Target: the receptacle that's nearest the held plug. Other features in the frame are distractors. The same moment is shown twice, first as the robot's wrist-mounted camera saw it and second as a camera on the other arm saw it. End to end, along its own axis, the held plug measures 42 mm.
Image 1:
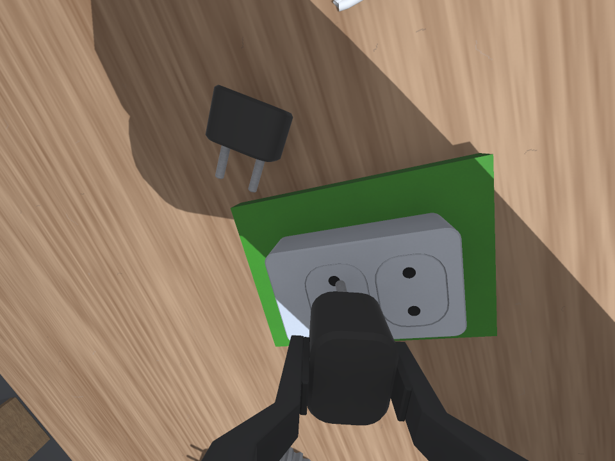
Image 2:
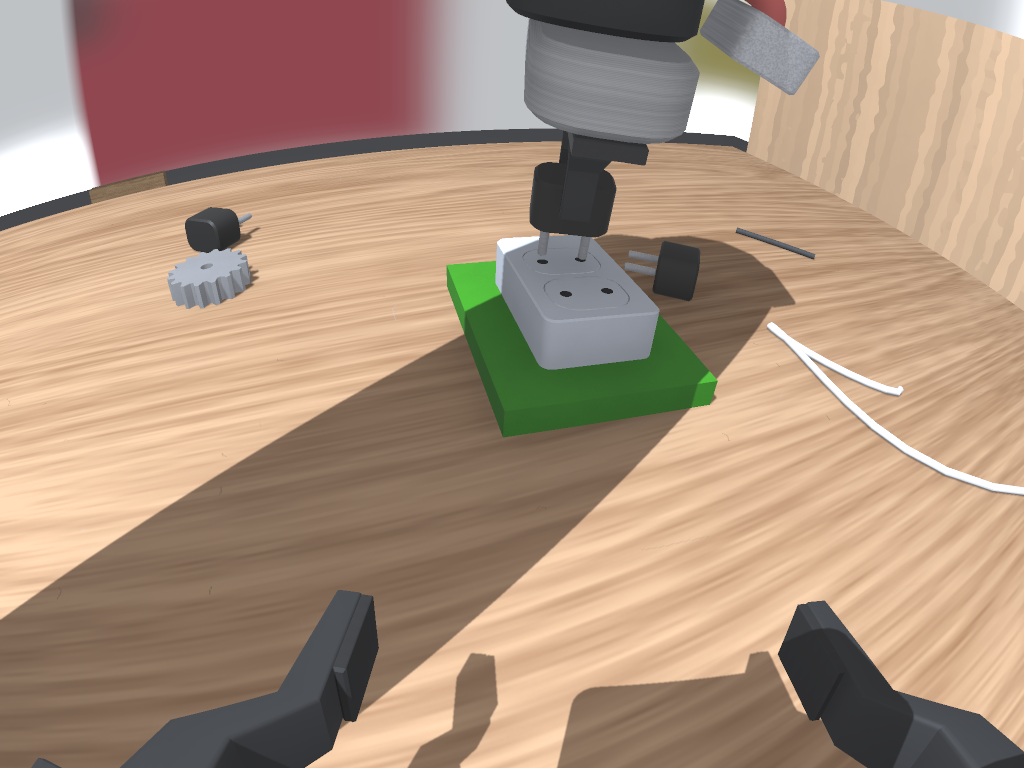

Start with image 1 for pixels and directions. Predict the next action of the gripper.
Tilt the held plug's tail end 9° left and 3° away from the camera, pivoting on its tip. Roll it 16° counterclockwise, as seen from its tail end. Then guide it straight in.
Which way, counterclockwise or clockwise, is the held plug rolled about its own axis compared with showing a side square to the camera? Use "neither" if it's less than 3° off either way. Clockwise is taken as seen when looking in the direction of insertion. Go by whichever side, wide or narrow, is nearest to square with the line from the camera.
clockwise
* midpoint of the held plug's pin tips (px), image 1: [338, 302]
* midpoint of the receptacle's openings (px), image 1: [338, 299]
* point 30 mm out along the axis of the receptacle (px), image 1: [332, 348]
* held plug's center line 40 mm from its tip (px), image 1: [350, 378]
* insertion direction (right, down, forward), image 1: [0.19, -0.32, 0.93]
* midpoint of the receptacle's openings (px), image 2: [561, 260]
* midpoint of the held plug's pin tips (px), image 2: [561, 255]
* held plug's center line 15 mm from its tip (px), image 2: [566, 228]
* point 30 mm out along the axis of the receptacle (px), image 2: [567, 200]
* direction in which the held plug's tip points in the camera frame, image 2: [-0.09, 0.68, 0.73]
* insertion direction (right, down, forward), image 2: [-0.05, 0.79, 0.61]
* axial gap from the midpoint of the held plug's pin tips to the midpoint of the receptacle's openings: 2.6 mm
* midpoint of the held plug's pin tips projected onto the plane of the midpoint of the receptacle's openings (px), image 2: [561, 260]
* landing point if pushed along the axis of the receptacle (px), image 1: [338, 299]
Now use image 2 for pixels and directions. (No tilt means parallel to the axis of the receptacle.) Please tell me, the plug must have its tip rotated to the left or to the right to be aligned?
To the right.
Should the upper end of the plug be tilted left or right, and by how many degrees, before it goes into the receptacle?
Left, 3 degrees
